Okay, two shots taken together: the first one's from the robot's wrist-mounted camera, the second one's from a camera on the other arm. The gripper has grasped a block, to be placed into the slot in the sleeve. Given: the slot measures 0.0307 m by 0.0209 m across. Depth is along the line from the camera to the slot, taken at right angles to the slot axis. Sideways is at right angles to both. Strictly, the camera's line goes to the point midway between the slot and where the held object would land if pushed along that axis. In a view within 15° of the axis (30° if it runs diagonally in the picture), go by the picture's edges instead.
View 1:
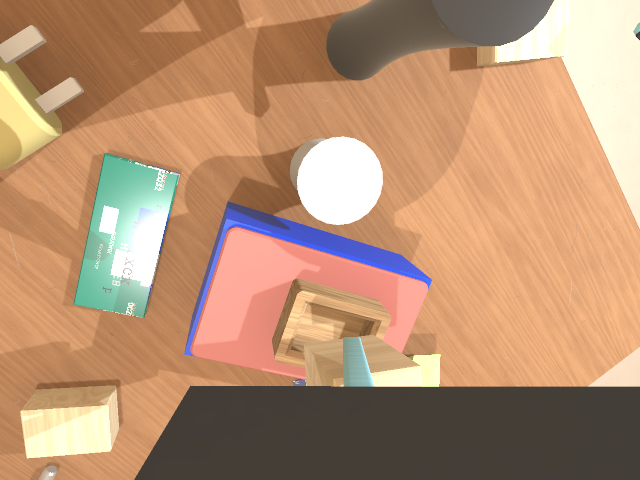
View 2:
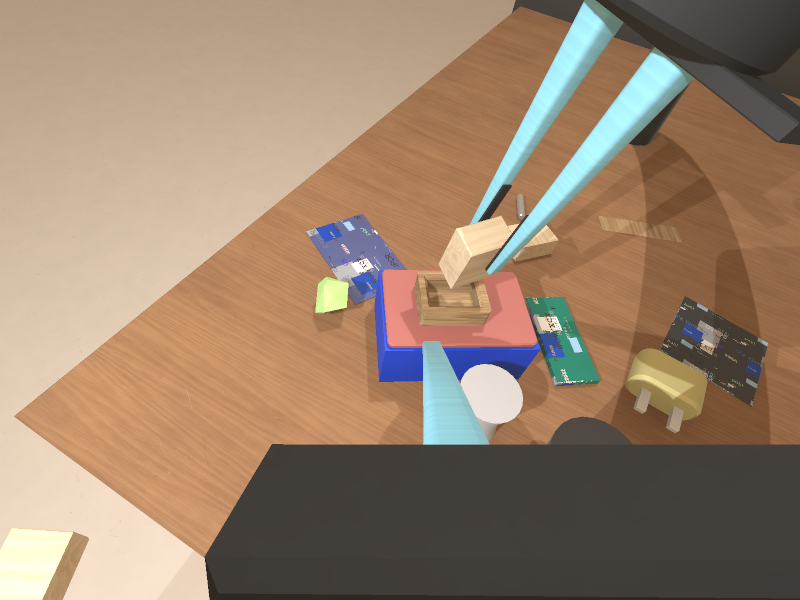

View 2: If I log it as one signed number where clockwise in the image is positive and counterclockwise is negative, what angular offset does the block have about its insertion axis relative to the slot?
-20°
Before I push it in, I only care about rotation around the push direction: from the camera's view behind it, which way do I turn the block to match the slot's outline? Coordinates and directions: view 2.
Clockwise
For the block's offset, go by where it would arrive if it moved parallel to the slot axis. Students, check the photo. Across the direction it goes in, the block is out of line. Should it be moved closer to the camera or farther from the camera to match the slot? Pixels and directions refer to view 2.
Closer
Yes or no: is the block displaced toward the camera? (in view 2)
No
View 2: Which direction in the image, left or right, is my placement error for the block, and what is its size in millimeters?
Right, 2 mm
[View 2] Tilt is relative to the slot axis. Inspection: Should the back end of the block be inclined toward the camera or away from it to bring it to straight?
The back end should be inclined 12° away from the camera.
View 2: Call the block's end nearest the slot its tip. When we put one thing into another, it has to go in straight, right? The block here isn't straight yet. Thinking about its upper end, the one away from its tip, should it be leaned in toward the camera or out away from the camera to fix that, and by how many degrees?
Out away from the camera, 12 degrees.
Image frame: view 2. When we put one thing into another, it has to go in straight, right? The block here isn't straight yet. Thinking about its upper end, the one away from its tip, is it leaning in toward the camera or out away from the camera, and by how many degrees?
In toward the camera, 12 degrees.
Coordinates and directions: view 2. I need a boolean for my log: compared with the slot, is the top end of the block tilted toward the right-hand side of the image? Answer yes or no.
yes
